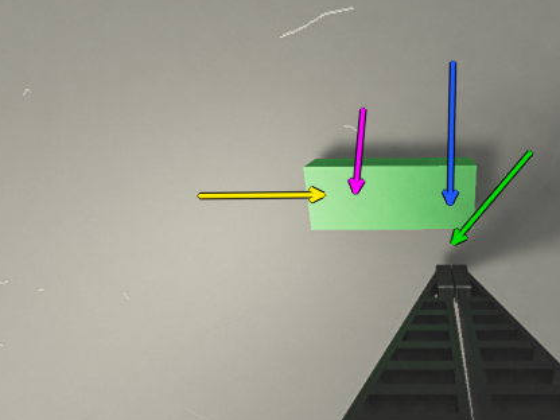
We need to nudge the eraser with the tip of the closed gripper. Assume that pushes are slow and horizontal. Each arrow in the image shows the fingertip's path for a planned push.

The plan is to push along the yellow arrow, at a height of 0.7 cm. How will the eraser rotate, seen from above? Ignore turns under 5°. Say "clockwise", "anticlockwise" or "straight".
straight
